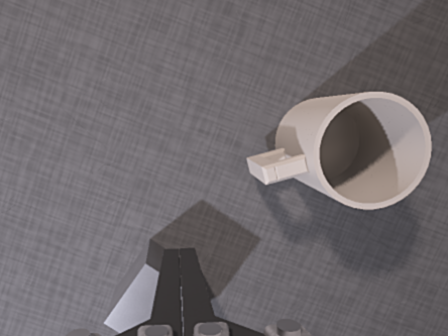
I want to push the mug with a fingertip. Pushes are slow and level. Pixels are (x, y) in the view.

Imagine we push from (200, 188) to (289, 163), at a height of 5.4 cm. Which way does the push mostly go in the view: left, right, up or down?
right

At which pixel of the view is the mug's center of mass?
(328, 147)

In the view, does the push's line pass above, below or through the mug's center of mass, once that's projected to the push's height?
Through it

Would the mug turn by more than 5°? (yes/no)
no
